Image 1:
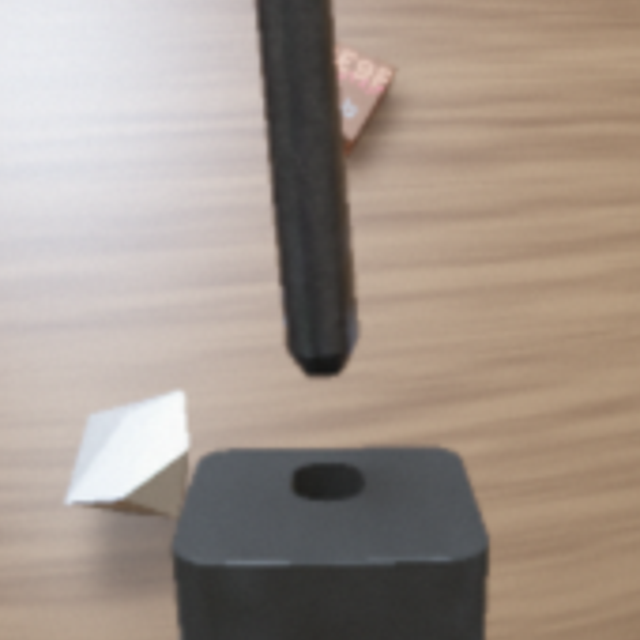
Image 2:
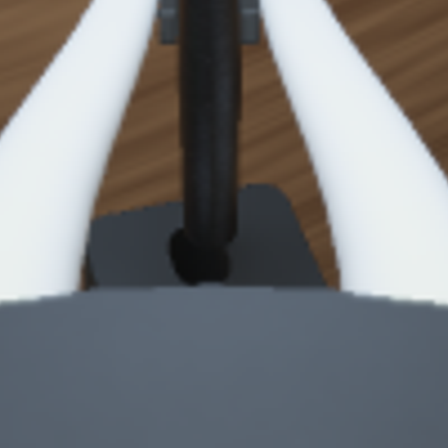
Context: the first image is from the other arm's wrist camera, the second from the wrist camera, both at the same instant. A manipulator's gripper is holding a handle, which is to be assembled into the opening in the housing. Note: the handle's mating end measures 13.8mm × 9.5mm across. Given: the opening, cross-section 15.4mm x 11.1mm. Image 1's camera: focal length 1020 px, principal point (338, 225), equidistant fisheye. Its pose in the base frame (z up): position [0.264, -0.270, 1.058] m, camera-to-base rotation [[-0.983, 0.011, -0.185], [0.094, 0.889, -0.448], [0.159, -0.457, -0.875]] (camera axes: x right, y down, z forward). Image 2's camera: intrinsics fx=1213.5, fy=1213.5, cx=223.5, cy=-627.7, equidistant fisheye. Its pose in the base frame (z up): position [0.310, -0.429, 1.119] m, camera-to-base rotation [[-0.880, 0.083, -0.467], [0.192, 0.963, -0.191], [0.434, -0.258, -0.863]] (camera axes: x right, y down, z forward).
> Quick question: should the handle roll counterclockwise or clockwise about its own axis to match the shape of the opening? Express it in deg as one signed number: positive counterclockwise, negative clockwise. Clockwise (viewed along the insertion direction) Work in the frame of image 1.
+14
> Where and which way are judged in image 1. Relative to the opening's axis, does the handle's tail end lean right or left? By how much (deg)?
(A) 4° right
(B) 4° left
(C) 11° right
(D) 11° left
B
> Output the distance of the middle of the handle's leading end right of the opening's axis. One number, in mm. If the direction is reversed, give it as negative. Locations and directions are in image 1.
0.0
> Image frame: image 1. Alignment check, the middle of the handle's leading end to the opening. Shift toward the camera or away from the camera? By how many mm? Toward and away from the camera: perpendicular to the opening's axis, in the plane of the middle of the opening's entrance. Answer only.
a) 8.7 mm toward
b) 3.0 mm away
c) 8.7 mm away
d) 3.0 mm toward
b
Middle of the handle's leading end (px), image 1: (325, 369)
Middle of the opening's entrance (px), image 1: (327, 481)
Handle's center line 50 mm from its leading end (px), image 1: (295, 15)
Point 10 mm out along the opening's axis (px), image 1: (326, 419)
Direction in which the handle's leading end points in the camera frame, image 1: [0.08, 0.99, 0.15]
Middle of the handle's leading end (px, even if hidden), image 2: (209, 227)
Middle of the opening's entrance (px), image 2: (199, 256)
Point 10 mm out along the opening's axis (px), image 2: (202, 234)
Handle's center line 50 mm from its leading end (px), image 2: (209, 83)
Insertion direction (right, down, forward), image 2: [-0.07, 0.93, 0.36]
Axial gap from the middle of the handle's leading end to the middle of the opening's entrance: 18.6 mm
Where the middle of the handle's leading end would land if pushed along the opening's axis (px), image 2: (203, 269)
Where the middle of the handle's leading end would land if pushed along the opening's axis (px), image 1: (327, 488)
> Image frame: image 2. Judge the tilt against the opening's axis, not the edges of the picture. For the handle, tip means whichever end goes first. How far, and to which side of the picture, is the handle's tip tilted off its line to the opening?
4° to the right
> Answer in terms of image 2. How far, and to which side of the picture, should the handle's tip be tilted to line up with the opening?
4° to the left
